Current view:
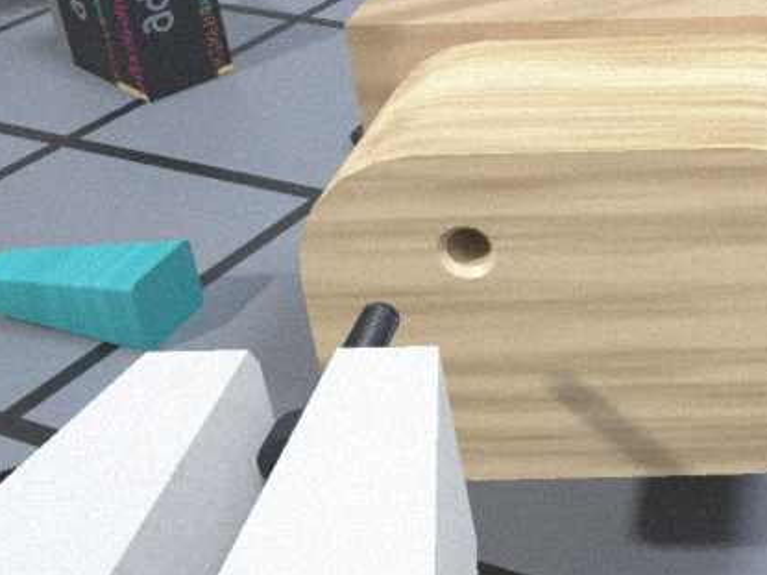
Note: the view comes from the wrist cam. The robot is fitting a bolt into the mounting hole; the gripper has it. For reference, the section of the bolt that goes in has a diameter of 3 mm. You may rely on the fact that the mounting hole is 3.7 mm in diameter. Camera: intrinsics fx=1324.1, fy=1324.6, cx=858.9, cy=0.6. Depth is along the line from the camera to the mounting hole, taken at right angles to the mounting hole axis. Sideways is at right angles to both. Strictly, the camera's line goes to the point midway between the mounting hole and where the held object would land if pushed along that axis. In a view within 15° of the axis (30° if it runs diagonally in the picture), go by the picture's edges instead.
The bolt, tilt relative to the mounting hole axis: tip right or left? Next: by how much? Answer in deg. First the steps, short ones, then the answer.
Tip at (381, 316)
10 mm back along its center line: (334, 404)
If it were straight, that would be at (334, 404)
The difference has a component of 0.0 px left
At about 14.91 px/mm, that's 0.0 / 14.91 = 0.0 mm
Its rear end leans asin(0.0 / 10) = 0° that way
Final answer: 0°
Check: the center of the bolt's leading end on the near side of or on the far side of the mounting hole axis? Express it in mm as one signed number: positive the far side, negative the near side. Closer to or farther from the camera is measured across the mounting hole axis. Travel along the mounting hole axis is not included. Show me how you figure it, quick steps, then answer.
Tip at (381, 316), mounting hole at (466, 252)
Gap along the axis ≈ 7.3 mm
Pushed straight in, it lands at (410, 261)
Its miss has a component of 31.0 px to the far side
Scale that way ≈ 10.36 px/mm
Offset = 31.0 / 10.36 = 3.0 mm
Final answer: 3.0
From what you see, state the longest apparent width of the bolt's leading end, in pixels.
41
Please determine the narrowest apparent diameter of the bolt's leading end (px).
32
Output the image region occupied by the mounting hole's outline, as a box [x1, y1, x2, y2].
[443, 233, 489, 271]
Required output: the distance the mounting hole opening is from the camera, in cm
11.3 cm
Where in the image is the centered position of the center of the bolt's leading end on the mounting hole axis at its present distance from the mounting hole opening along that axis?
(440, 306)
